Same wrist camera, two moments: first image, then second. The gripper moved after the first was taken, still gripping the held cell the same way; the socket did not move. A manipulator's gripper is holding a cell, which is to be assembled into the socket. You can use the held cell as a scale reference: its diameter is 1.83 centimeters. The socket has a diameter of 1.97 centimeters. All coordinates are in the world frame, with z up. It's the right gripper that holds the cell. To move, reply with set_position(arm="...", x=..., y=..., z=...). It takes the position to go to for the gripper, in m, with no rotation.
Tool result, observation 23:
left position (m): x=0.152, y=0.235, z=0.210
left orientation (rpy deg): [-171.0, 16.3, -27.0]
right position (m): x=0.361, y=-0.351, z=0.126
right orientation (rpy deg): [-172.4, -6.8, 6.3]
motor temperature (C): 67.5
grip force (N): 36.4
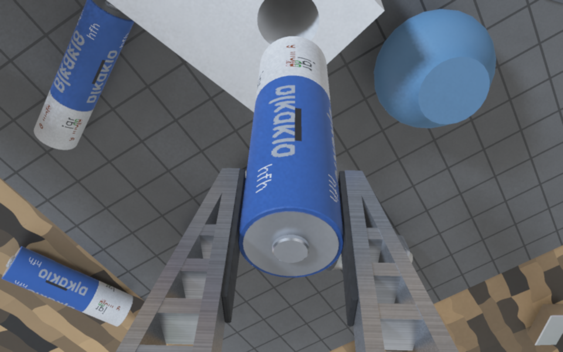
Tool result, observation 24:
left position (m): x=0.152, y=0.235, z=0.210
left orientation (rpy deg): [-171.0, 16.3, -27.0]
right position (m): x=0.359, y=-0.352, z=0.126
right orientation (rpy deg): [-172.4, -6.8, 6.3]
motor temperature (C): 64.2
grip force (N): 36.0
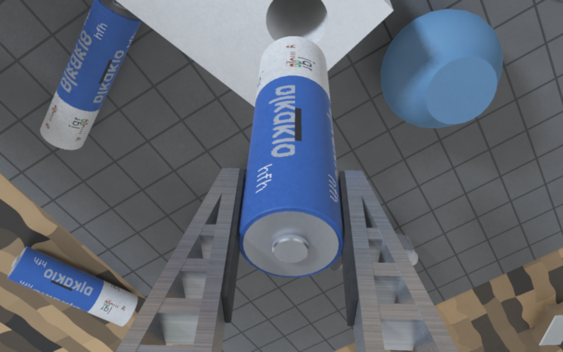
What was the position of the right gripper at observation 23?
x=0.361, y=-0.351, z=0.126
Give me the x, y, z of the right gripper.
x=0.359, y=-0.352, z=0.126
